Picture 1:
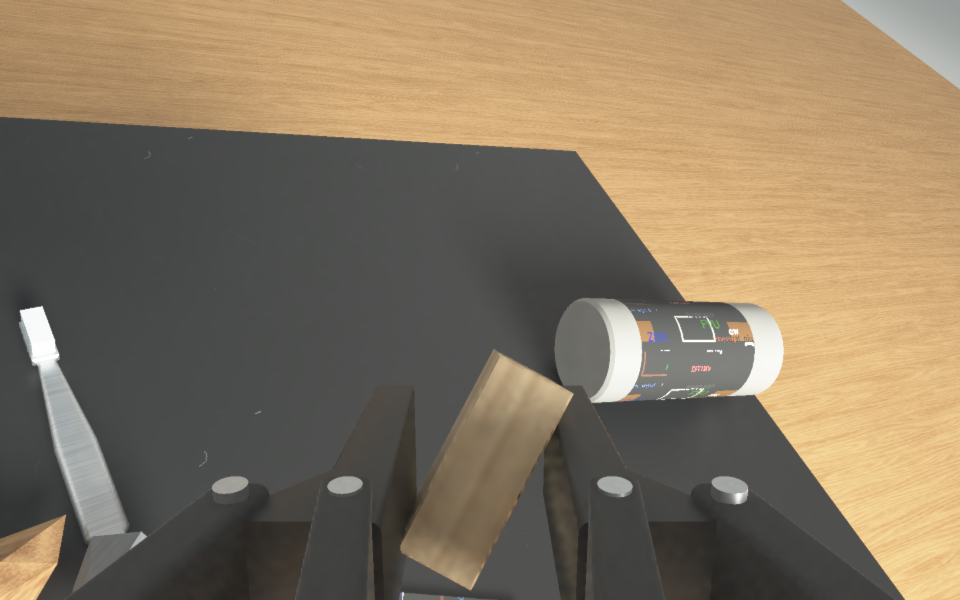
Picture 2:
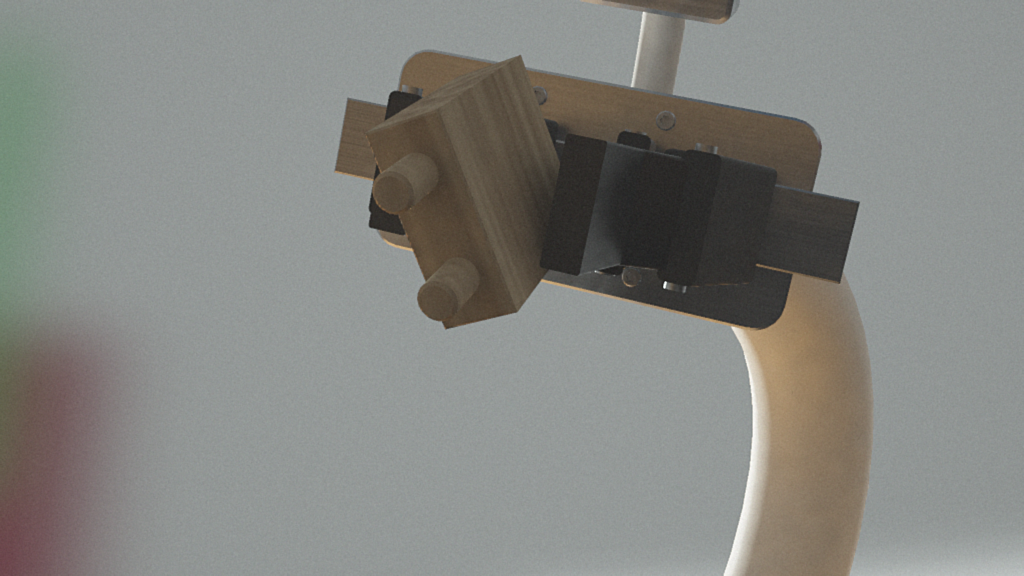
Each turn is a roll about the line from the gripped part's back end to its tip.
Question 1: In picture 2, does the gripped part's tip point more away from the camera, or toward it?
toward
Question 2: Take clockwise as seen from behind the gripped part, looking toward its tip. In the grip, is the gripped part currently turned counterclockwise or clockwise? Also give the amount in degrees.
clockwise, 28°
